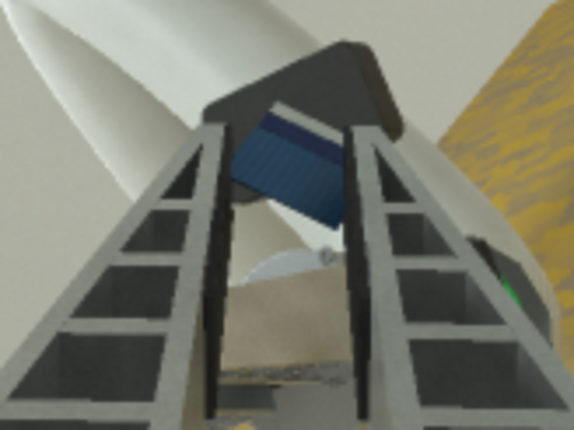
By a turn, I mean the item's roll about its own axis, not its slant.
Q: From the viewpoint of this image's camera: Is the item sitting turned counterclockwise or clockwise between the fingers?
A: clockwise
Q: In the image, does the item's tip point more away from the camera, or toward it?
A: away
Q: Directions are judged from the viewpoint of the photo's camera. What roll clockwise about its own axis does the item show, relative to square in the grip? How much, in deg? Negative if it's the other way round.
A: 20.1
